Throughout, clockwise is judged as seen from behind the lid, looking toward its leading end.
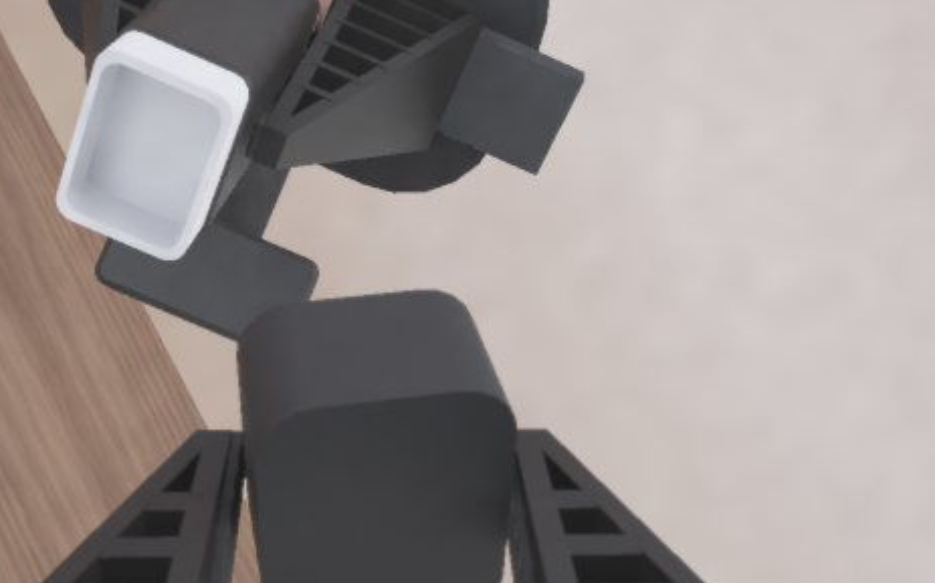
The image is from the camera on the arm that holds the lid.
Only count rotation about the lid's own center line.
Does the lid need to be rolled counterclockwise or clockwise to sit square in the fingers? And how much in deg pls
0.4° counterclockwise
